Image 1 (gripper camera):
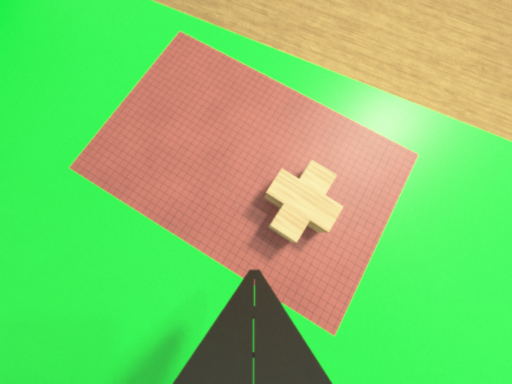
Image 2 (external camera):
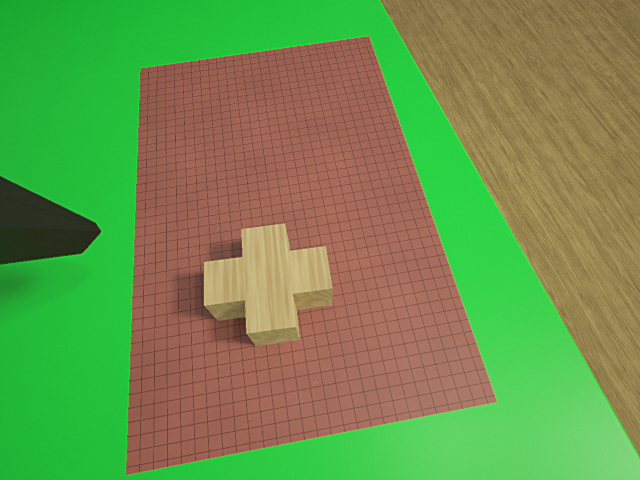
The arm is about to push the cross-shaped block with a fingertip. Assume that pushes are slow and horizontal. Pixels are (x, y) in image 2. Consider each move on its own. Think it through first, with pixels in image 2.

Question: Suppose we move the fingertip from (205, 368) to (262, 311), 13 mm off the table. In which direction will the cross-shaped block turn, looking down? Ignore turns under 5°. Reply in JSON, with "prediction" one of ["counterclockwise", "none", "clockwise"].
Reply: Center of mass: (270, 284)
Looking along the push, its line passes 8 mm right of the center of mass.
Pushing on the right turns it counterclockwise.
Answer: {"prediction": "counterclockwise"}

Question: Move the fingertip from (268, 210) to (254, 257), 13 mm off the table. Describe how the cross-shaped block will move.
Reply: Center of mass: (270, 284)
Looking along the push, its line passes 16 mm right of the center of mass.
Pushing on the right turns it counterclockwise.
Answer: It slides, and turns counterclockwise by about 30° (seen from above).

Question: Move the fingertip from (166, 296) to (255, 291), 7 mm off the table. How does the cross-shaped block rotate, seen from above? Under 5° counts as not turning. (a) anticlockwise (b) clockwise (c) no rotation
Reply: Center of mass: (270, 284)
Looking along the push, its line passes 1 mm right of the center of mass.
That leaves almost no lever to turn it.
Answer: c

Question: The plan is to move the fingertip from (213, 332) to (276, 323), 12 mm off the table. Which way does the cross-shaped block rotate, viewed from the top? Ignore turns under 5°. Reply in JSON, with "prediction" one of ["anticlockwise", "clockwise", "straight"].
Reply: Center of mass: (270, 284)
Looking along the push, its line passes 26 mm right of the center of mass.
Pushing on the right turns it counterclockwise.
Answer: {"prediction": "anticlockwise"}

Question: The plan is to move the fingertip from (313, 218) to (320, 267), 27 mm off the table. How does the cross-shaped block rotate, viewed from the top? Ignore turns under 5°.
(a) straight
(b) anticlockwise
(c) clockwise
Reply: Center of mass: (270, 284)
Looking along the push, its line passes 34 mm left of the center of mass.
Pushing on the left turns it clockwise.
Answer: c
